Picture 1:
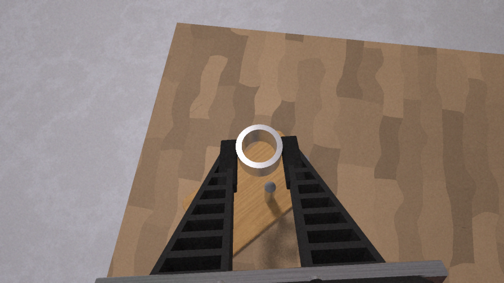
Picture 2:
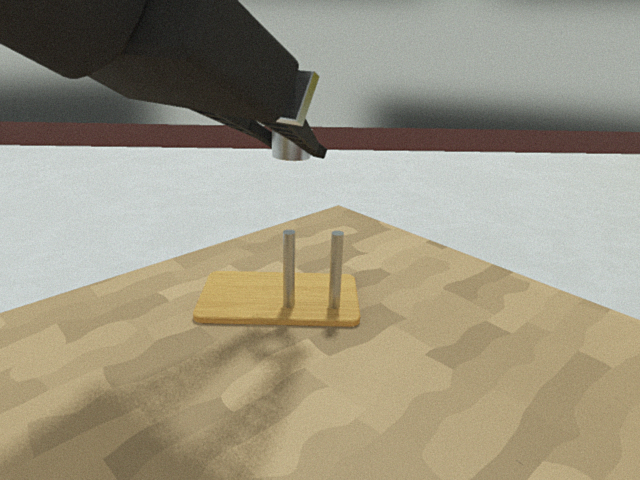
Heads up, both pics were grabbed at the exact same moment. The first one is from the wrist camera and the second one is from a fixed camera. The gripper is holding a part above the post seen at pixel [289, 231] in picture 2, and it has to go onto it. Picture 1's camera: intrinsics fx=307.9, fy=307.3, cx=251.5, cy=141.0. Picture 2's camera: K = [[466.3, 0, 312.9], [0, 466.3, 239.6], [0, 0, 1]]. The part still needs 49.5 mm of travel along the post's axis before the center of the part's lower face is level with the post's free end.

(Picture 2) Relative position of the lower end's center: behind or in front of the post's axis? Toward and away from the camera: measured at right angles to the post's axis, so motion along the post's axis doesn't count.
behind

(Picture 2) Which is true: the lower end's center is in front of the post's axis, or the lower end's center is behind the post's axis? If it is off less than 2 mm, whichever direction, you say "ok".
behind

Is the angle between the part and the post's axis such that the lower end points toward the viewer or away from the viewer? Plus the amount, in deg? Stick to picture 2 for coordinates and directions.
toward, 2°

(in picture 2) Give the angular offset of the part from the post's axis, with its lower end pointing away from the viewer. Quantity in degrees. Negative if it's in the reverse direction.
-2
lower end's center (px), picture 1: [259, 156]
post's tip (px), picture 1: [270, 187]
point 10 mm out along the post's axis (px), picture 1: [270, 184]
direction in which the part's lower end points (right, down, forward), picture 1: [0.04, 0.36, 0.93]
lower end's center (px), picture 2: [291, 156]
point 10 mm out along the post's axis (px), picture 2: [289, 218]
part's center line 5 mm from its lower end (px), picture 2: [291, 149]
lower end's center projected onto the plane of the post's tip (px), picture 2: [291, 225]
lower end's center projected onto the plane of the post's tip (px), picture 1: [260, 174]

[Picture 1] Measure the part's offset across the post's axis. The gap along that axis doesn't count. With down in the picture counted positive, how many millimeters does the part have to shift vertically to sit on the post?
10.0 mm

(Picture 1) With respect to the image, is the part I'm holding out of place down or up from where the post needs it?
up

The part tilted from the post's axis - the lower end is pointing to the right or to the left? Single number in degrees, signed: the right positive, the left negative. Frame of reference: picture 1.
0
